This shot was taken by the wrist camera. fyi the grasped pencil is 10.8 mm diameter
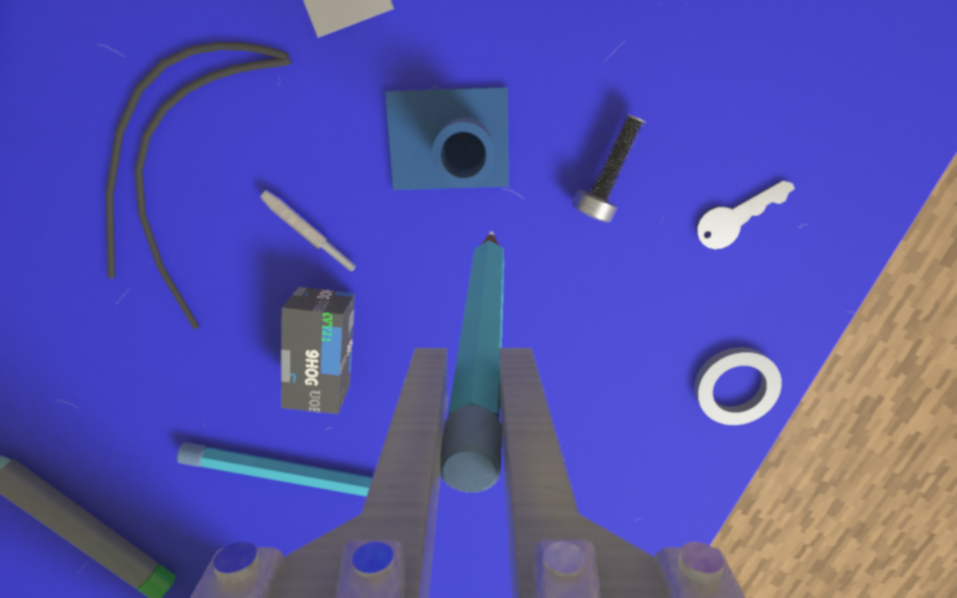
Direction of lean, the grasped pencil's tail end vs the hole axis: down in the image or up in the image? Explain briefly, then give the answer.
Leading end at [491, 232]
50 mm back along its center line: [486, 288]
If it were straight, that would be at [495, 275]
The difference has a component of 12.5 px down in the image
At about 3.29 px/mm, that's 12.5 / 3.29 = 3.8 mm
Its tail end leans asin(3.8 / 50) = 4° that way, so its leading end points up in the image
Final answer: down

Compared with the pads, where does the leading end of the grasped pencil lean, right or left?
right

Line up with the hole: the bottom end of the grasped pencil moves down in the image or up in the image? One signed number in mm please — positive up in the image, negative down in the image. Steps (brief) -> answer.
Leading end at [491, 232], hole at [463, 155]
Gap along the axis ≈ 24.1 mm
Pushed straight in, it lands at [490, 218]
Its miss has a component of 63.1 px down in the image
Scale that way ≈ 2.52 px/mm
Offset = 63.1 / 2.52 = 25.0 mm
Final answer: 25.0

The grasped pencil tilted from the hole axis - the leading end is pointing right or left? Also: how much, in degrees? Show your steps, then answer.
Leading end at [491, 232]
50 mm back along its center line: [486, 288]
If it were straight, that would be at [495, 275]
The difference has a component of 8.8 px left
At about 3.48 px/mm, that's 8.8 / 3.48 = 2.5 mm
Its tail end leans asin(2.5 / 50) = 3° that way, so its leading end points right
Final answer: right, 3 degrees

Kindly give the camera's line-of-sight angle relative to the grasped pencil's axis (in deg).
19 degrees

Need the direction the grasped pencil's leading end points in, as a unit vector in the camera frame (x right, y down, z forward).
[0.05, -0.42, 0.91]

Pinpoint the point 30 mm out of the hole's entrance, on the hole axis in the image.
[461, 165]
